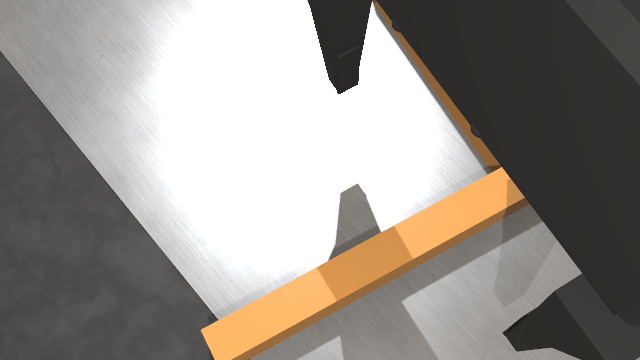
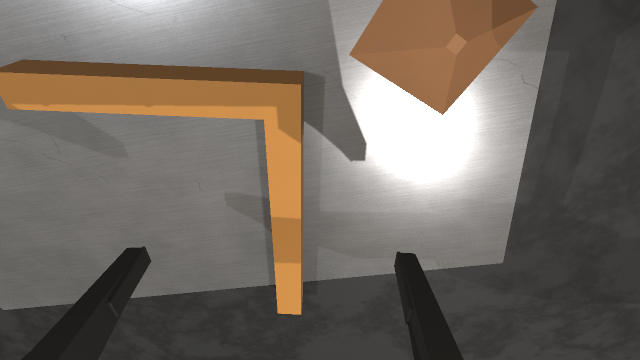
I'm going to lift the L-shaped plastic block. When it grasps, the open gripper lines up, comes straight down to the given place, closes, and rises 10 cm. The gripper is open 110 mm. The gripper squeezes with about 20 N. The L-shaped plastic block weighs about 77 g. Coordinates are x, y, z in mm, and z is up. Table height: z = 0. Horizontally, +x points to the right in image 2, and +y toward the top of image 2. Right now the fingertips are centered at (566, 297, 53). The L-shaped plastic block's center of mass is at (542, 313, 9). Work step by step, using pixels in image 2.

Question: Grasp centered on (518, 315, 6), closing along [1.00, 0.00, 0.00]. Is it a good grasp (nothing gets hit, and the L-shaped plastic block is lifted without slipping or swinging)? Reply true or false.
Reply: Open fingertips: (91, 162) and (295, 165)
Their height above the table: 6 mm
Way in: a finger hits the L-shaped plastic block at (294, 171).
Answer: false
